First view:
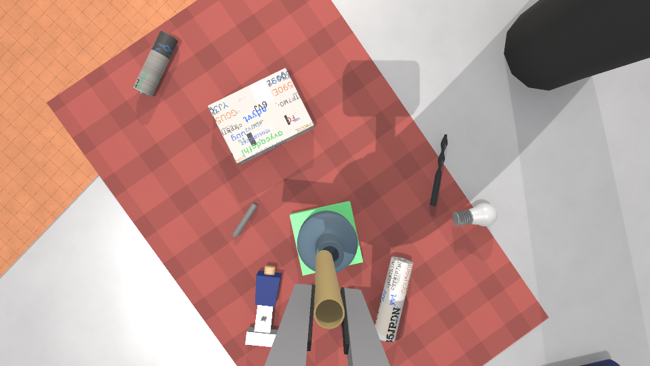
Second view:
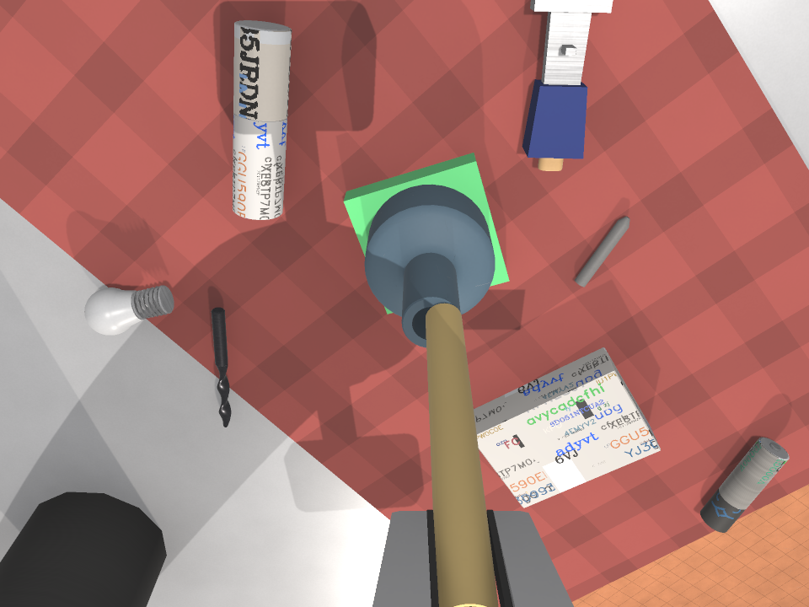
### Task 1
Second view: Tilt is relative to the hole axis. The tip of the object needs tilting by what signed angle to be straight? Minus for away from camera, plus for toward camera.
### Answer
-2°
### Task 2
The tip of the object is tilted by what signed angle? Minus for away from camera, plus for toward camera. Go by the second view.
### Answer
+2°
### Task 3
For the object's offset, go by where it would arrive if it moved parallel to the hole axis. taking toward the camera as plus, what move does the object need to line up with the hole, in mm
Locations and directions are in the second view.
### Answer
-2 mm
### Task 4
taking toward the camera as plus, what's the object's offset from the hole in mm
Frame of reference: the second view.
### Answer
+2 mm
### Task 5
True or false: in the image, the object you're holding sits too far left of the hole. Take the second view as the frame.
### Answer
False
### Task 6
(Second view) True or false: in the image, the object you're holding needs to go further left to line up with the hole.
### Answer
True
